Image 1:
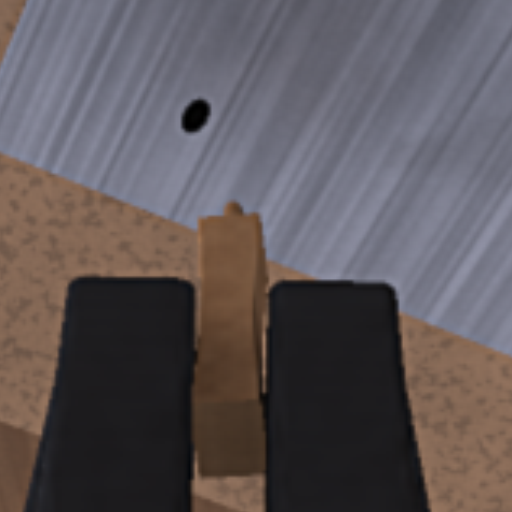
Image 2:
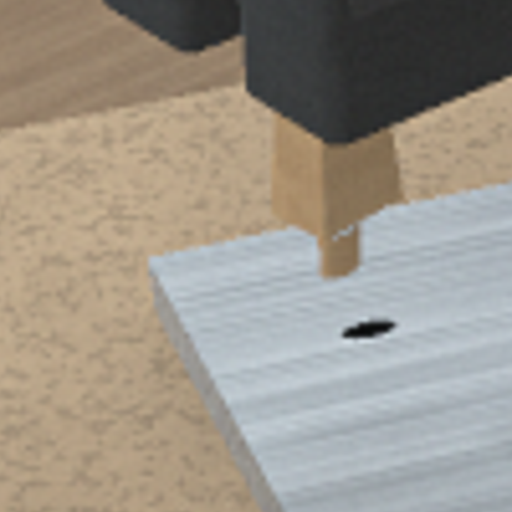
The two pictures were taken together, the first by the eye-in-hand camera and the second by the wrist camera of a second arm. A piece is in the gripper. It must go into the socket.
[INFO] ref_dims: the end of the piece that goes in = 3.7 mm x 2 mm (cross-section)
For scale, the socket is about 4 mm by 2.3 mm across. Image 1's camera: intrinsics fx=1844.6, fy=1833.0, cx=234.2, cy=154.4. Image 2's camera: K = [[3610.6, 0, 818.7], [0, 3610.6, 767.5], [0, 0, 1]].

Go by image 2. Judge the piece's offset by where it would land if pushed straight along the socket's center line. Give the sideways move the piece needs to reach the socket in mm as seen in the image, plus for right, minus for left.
+1.4 mm
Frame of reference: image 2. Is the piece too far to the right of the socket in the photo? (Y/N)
N
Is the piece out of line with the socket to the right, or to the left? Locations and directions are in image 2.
left
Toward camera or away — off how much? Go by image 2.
6.5 mm toward the camera.
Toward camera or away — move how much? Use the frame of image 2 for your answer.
6.5 mm away from the camera.
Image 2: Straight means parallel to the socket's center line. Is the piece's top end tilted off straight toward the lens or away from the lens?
Toward the lens, 5 degrees.
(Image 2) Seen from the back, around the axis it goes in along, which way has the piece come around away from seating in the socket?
Counterclockwise
